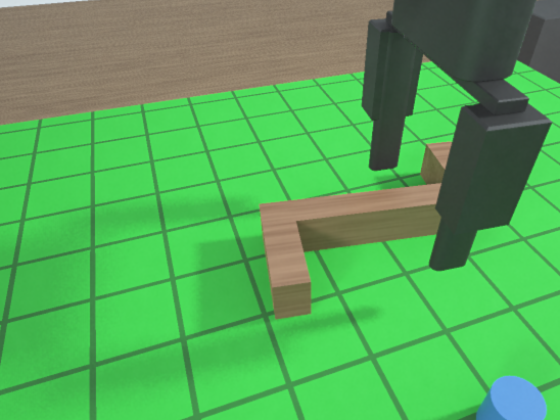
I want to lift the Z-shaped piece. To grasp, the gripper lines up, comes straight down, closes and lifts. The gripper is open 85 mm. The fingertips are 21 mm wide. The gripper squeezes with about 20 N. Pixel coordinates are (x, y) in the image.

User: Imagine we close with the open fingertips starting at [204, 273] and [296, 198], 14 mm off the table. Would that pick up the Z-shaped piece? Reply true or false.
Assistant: false
